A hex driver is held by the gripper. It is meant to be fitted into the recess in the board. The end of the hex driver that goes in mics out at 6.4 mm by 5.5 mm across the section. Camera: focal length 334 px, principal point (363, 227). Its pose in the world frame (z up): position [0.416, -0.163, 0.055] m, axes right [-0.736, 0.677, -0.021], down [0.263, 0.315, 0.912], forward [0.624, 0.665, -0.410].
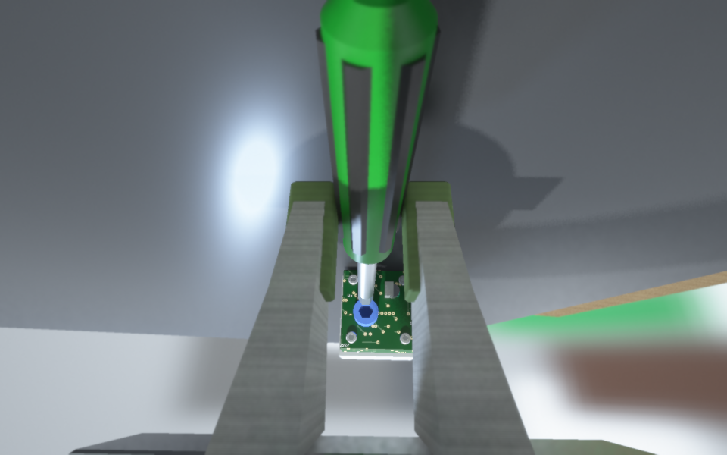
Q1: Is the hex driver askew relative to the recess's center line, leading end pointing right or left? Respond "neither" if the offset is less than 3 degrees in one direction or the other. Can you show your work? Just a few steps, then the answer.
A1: Leading end at (365, 298)
50 mm back along its center line: (367, 249)
If it were straight, that would be at (363, 262)
The difference has a component of 4.2 px right
At about 3.34 px/mm, that's 4.2 / 3.34 = 1.3 mm
Its back end leans asin(1.3 / 50) = 1° that way, so its leading end points left
=> neither

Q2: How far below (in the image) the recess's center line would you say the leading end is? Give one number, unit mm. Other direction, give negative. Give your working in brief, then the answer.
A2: Leading end at (365, 298), recess at (365, 311)
Gap along the axis ≈ 19.6 mm
Pushed straight in, it lands at (366, 307)
Its miss has a component of 3.7 px up in the image
Scale that way ≈ 2.08 px/mm
Offset = 3.7 / 2.08 = 1.8 mm
=> -1.8

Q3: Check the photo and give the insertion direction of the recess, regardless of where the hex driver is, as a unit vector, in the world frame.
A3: [0.66, 0.75, 0.00]

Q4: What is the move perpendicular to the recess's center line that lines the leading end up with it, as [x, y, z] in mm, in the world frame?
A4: [0.1, -0.1, 1.8]

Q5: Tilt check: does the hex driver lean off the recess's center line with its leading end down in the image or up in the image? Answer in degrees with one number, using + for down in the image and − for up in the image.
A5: 5

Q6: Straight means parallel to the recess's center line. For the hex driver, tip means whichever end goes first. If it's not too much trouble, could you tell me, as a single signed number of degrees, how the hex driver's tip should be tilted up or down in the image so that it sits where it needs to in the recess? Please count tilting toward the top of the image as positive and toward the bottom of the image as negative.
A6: +5°

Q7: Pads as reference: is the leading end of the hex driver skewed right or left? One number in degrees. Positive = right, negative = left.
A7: -1
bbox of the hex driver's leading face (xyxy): [358, 292, 372, 304]
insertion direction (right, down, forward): [0.02, 0.41, 0.91]
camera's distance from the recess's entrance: 16.7 cm
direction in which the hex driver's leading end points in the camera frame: [-0.01, 0.48, 0.88]
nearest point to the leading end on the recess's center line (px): (365, 302)
